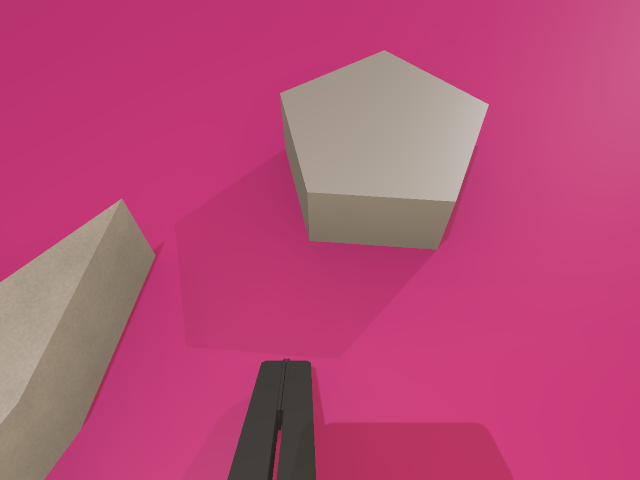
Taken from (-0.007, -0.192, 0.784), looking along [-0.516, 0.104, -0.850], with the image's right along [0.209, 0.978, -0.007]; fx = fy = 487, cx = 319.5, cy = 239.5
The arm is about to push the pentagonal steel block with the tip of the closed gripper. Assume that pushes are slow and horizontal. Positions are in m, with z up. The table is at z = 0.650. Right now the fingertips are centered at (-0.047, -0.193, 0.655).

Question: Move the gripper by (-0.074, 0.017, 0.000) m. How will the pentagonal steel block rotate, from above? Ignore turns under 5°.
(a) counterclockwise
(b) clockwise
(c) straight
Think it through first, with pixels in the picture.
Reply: The push goes from (287, 368) to (297, 154).
In the picture, it goes mostly up.
The center of mass is at (378, 151). Projected to the push's height, it's at (376, 167).
The push's line passes left of the center of mass.
Pushing up, left of the center of mass, turns it clockwise.
Answer: b
